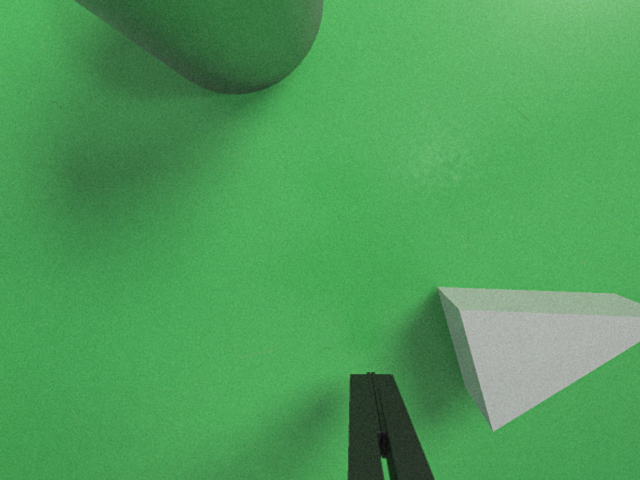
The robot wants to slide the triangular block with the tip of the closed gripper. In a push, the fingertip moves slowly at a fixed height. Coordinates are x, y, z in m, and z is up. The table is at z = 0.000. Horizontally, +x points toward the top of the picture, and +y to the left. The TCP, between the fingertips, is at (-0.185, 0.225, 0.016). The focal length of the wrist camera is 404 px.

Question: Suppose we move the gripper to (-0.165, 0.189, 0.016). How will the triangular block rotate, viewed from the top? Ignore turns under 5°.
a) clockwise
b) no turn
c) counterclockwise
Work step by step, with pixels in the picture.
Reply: The push goes from (370, 382) to (487, 323).
In the picture, it goes mostly right.
The center of mass is at (521, 337). Projected to the push's height, it's at (525, 341).
The push's line passes above the center of mass.
Pushing right, above the center of mass, turns it clockwise.
Answer: a

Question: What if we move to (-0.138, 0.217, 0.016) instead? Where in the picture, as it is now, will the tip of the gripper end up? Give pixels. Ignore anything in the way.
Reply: (398, 237)
